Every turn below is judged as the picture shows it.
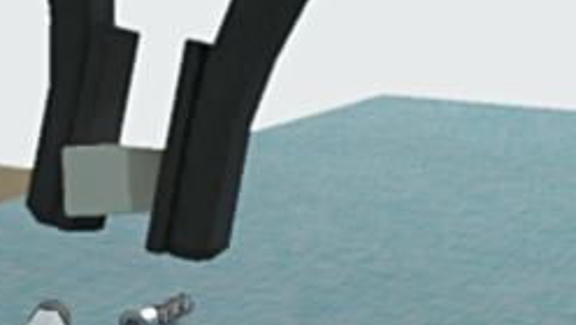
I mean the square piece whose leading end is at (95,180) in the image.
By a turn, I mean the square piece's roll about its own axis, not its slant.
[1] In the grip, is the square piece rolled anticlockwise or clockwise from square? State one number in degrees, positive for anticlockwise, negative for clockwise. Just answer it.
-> 15
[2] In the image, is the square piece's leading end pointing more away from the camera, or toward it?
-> Toward
